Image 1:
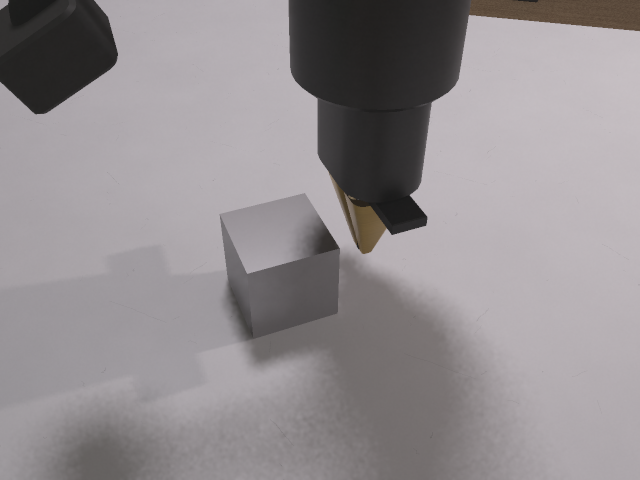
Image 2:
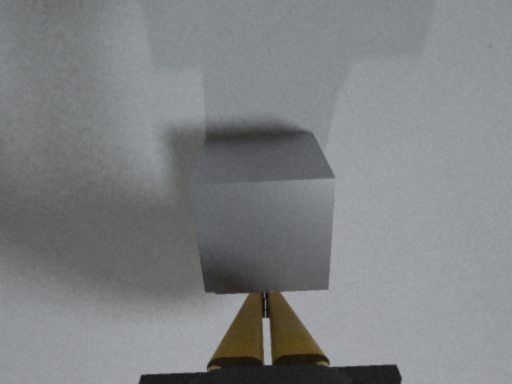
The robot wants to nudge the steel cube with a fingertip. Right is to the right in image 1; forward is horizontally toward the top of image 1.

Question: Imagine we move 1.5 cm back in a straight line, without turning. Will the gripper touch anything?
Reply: No
